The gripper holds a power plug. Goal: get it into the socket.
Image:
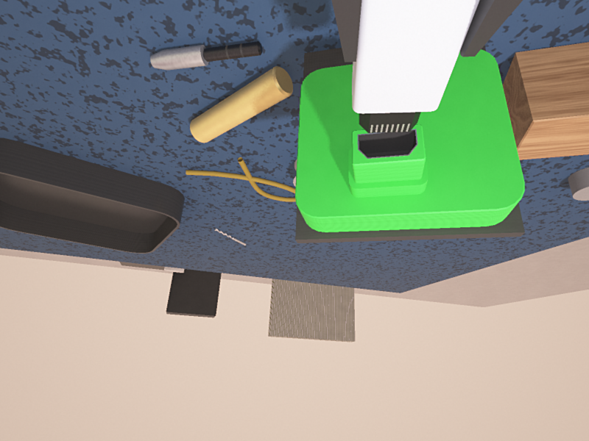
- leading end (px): [387, 121]
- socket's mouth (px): [387, 144]
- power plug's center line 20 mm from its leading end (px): [398, 69]
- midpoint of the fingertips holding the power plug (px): [406, 36]
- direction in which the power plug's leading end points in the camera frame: [0.10, 0.39, 0.92]
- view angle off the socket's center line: 34°
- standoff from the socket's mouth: 7.7 mm
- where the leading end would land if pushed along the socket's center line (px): [387, 136]
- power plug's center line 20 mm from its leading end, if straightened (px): [389, 70]
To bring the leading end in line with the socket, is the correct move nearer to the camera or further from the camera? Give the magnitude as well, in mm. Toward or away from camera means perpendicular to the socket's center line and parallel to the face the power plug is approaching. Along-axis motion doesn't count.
2.9 mm nearer
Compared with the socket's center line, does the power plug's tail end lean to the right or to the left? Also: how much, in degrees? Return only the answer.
7° right
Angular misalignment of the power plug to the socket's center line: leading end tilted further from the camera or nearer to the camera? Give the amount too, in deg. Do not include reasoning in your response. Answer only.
1° nearer
